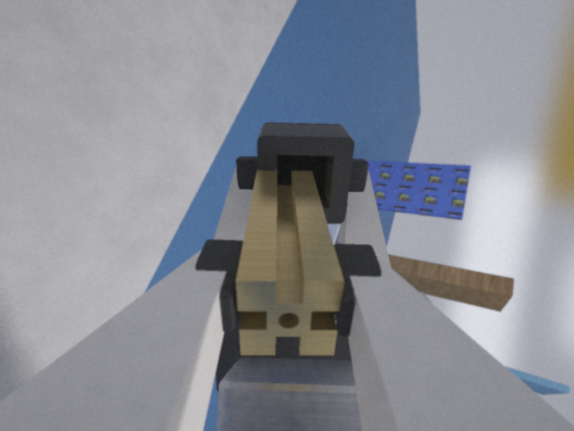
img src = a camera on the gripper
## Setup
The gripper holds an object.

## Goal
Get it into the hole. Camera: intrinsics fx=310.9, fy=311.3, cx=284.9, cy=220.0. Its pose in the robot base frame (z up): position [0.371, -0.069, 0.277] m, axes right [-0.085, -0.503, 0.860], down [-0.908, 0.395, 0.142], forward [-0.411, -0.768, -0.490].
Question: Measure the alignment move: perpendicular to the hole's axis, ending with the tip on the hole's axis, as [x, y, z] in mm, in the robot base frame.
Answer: [4.4, -3.6, 6.9]

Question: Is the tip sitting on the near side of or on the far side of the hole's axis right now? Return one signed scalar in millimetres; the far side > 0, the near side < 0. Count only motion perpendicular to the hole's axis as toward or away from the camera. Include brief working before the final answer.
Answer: Tip at (283, 196), hole at (303, 182)
Gap along the axis ≈ 0.8 mm
Pushed straight in, it lands at (283, 195)
Its miss has a component of 11.3 px to the far side
Scale that way ≈ 2.46 px/mm
Offset = 11.3 / 2.46 = 4.6 mm
Answer: 4.6

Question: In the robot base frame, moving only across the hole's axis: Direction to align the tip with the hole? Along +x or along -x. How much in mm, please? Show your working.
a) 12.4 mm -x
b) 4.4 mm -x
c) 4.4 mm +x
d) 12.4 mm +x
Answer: Move right ≈ 7.6 mm, along [-0.03, -0.50, 0.87]
Move to the far side ≈ -4.6 mm, along [-1.00, -0.04, -0.06]
x: 7.6 × -0.03 + -4.6 × -1.0 = 4.4 mm
Answer: c

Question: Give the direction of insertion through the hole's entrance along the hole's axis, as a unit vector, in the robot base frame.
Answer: [0.07, -0.87, -0.49]

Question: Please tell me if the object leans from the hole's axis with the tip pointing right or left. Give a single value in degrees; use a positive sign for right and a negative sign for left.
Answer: -1

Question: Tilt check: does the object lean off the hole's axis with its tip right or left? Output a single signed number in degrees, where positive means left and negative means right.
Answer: 1

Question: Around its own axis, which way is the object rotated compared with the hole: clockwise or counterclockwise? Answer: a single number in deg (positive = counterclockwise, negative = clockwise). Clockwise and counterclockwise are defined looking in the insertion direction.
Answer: 0

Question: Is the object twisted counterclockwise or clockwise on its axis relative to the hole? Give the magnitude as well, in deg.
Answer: 0 degrees

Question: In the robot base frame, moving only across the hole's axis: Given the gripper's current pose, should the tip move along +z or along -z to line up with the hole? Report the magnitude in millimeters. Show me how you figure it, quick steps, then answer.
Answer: Move right ≈ 7.6 mm, along [-0.03, -0.50, 0.87]
Move to the far side ≈ -4.6 mm, along [-1.00, -0.04, -0.06]
z: 7.6 × 0.87 + -4.6 × -0.06 = 6.9 mm
Answer: 6.9 mm +z

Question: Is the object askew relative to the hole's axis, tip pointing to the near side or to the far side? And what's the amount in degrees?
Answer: 1 degree to the far side
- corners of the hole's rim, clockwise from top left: (275, 154), (334, 156), (329, 208), (275, 207)
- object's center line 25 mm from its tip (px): (285, 228)
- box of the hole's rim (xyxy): [275, 154, 334, 208]
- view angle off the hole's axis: 22 degrees
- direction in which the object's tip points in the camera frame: [-0.02, -0.46, 0.89]
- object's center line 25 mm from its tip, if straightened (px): (283, 229)
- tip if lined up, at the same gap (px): (303, 183)
